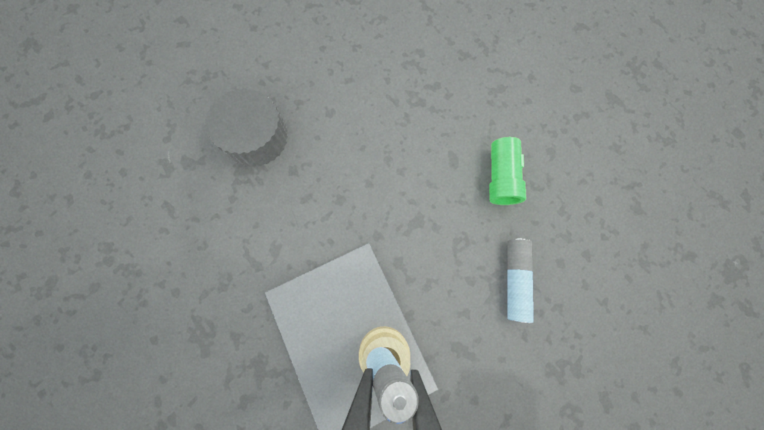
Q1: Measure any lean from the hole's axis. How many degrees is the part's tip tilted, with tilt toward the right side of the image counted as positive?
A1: -6°
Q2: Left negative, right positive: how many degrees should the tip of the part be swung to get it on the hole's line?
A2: 6°
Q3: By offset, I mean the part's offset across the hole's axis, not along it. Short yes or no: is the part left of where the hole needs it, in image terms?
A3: Yes
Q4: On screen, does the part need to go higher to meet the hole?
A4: No
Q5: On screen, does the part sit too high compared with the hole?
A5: Yes
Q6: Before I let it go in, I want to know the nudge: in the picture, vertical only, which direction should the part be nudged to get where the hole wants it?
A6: Down
